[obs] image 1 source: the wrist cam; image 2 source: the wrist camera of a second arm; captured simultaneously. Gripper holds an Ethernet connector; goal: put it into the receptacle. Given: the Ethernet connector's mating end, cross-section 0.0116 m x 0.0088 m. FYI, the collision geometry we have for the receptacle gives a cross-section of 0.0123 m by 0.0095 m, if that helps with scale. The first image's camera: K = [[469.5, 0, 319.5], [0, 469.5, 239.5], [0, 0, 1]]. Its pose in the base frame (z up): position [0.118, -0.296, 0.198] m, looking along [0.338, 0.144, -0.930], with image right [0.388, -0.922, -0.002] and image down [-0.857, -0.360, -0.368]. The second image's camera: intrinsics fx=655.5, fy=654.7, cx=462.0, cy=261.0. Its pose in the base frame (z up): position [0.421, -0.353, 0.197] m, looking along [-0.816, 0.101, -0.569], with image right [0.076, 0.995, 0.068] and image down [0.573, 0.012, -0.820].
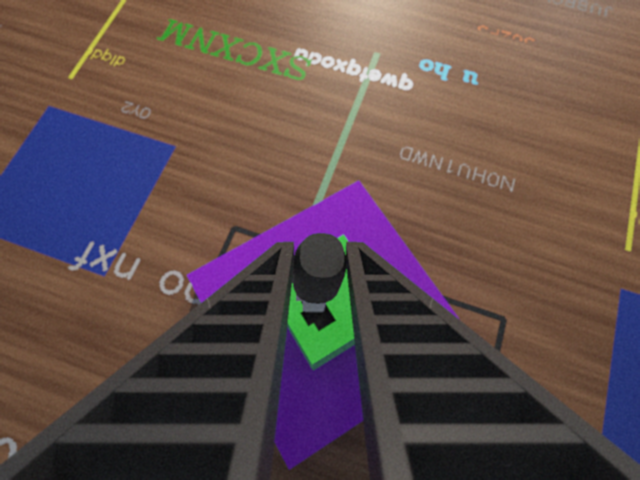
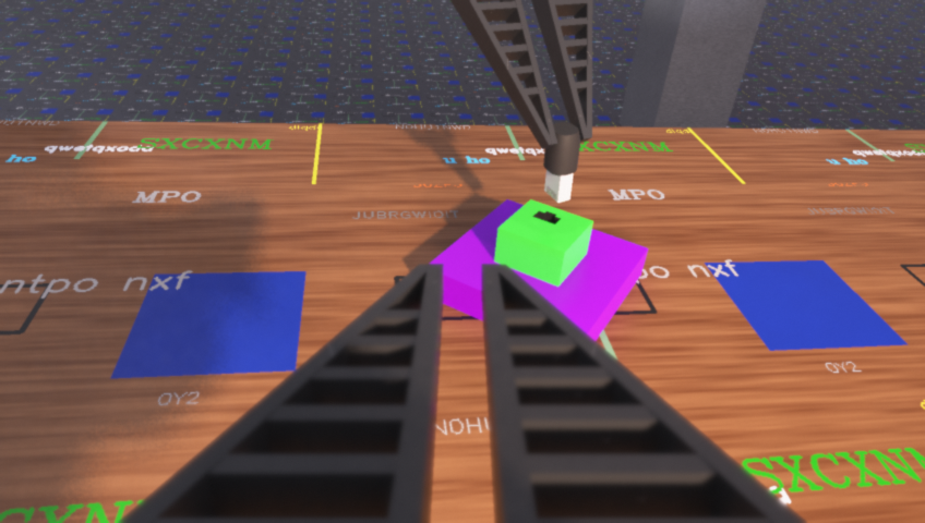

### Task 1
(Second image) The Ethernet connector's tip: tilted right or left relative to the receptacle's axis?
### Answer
Right
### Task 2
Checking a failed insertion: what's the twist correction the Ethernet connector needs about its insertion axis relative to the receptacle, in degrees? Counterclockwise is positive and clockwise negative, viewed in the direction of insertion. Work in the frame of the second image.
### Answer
31.3°
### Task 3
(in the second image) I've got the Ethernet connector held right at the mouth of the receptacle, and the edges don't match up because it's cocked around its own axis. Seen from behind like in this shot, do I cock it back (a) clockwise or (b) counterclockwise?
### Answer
b
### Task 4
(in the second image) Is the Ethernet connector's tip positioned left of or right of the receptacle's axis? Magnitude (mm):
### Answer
Right, 3 mm
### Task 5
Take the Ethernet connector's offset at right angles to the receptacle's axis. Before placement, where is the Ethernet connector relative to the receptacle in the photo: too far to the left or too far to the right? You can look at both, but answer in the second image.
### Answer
It's too far to the right.
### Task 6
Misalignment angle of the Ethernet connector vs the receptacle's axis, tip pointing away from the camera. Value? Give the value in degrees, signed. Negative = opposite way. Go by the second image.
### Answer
4.5
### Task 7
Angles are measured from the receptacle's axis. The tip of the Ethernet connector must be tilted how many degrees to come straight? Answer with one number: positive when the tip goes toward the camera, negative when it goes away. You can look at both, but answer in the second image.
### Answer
+4.5°
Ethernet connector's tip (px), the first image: (312,294)
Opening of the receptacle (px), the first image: (318,311)
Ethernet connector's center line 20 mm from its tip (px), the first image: (317,273)
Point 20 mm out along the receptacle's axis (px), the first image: (318,296)
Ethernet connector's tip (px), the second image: (556,195)
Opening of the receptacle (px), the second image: (546,217)
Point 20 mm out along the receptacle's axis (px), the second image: (552,181)
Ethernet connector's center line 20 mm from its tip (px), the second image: (561,158)
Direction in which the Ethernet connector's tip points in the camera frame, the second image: [-0.01, 0.78, 0.63]
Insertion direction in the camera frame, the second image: [-0.07, 0.82, 0.57]
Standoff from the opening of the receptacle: 13 mm
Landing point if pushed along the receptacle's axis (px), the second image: (552,219)
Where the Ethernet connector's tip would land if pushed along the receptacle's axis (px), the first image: (313,304)
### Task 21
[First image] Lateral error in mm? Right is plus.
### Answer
-2 mm
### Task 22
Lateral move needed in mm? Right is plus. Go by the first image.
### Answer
2 mm
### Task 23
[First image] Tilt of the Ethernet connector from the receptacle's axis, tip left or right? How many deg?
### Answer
Left, 4.9 degrees
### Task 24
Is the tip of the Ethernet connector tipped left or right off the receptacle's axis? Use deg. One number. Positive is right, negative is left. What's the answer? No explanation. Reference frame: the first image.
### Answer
-4.9
